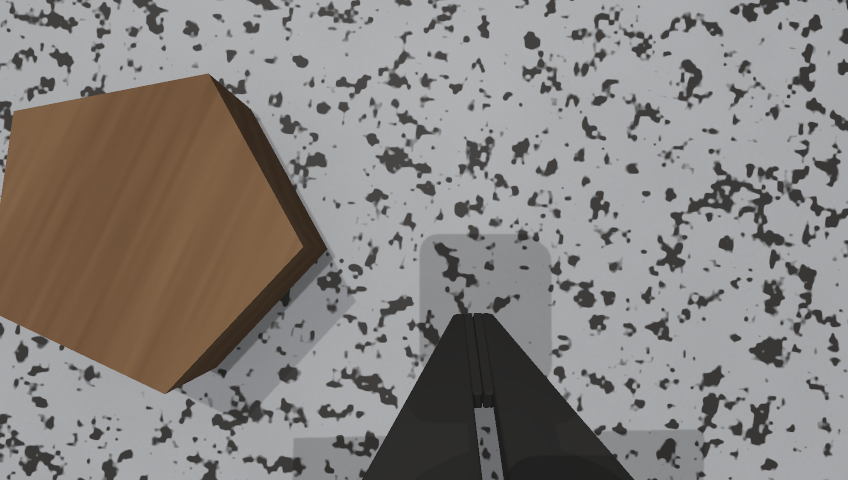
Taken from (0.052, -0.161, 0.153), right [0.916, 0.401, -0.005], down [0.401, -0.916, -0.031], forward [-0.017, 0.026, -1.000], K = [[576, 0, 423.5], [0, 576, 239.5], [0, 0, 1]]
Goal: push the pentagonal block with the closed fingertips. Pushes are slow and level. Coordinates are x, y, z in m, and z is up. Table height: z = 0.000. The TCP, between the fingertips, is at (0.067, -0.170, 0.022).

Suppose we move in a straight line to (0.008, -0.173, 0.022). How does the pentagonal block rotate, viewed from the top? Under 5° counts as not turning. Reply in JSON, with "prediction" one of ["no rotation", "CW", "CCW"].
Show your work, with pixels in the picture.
The push goes from (472, 319) to (229, 227).
In the picture, it goes mostly left.
The center of mass is at (166, 229). Projected to the push's height, it's at (153, 228).
The push's line passes above the center of mass.
Pushing left, above the center of mass, turns it counterclockwise.
Answer: {"prediction": "CCW"}

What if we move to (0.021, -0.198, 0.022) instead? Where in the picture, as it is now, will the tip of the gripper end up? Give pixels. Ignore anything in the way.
(234, 354)
